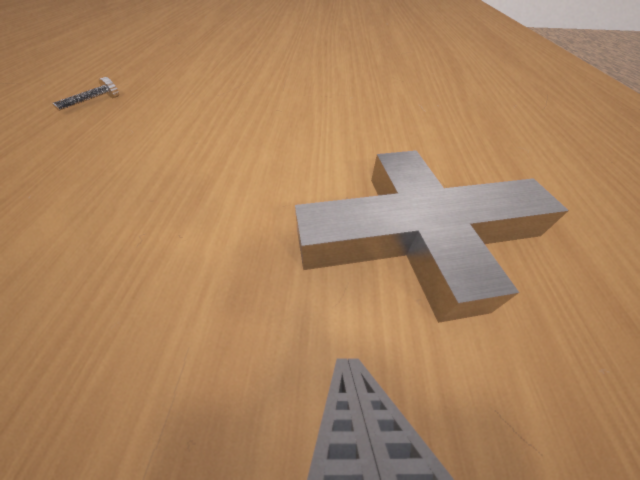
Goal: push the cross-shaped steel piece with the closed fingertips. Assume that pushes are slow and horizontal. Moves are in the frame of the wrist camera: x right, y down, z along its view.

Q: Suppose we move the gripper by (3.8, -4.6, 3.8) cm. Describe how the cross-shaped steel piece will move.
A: It slides along with almost no turn.

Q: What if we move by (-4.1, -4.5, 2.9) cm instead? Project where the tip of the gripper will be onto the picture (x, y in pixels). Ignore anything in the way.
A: (243, 226)

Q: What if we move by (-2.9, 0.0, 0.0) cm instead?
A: (253, 365)

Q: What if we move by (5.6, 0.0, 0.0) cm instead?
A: (528, 365)

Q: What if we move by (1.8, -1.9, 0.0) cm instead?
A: (404, 302)
